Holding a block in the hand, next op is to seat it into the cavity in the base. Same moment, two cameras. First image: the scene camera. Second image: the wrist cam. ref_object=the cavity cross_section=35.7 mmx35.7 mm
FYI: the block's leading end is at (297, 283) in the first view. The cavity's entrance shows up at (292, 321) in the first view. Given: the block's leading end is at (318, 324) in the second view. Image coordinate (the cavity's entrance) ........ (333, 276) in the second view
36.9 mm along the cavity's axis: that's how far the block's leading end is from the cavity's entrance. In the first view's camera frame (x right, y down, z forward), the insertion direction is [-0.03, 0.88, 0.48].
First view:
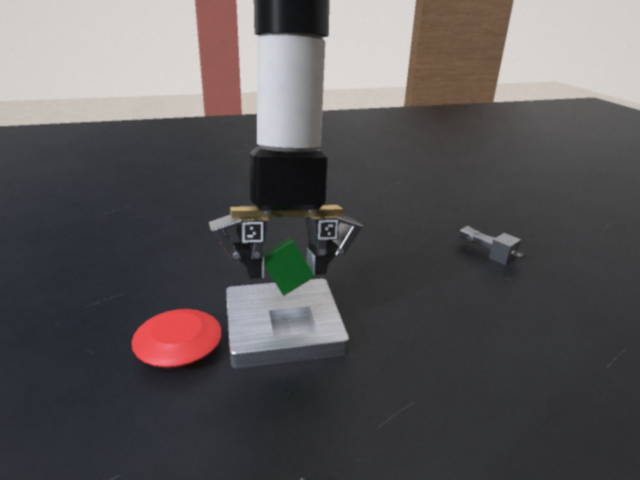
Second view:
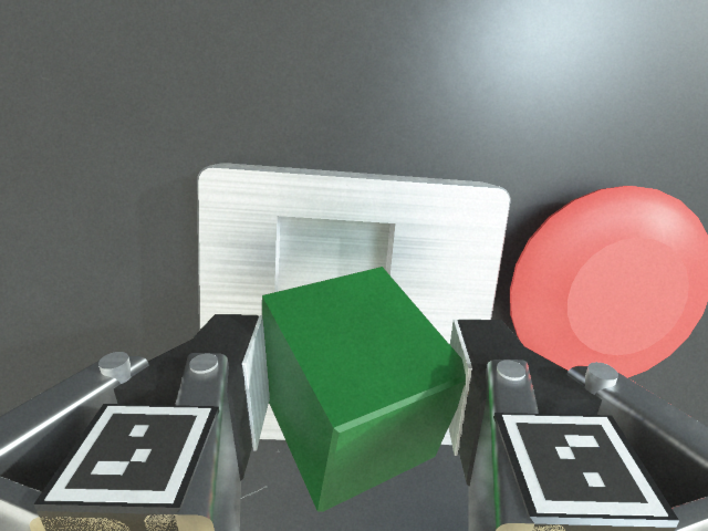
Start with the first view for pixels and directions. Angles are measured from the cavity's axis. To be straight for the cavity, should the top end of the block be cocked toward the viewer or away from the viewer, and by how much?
Toward the viewer, 19.3°

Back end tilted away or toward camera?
away

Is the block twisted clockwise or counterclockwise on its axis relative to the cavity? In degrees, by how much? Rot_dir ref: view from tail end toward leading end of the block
counterclockwise, 3.1°

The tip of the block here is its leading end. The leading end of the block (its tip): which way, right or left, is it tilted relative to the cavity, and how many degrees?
Right, 30.7°

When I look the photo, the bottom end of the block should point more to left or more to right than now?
left

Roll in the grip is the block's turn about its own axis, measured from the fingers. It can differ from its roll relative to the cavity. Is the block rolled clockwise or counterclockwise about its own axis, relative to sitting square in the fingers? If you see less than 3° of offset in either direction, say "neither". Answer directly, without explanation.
clockwise

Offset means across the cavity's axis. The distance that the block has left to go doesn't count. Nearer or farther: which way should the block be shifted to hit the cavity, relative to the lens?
Nearer

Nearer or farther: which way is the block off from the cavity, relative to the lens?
Farther
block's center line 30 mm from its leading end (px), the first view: (278, 251)
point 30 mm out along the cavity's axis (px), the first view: (292, 291)
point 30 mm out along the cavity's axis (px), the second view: (334, 311)
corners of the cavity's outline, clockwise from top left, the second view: (277, 215), (395, 223), (384, 332), (273, 326)
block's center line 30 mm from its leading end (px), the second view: (385, 430)
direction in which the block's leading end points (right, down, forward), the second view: [-0.47, -0.59, 0.65]
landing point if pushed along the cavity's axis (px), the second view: (320, 278)
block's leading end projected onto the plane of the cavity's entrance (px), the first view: (297, 320)

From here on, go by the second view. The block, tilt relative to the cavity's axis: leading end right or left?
left

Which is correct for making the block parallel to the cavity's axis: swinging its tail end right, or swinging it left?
left

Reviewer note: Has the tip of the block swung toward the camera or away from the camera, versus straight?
The tip has swung 25.7° toward the camera.

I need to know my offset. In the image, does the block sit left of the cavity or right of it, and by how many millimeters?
Left of it, 4 mm

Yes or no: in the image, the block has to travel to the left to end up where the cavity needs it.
No
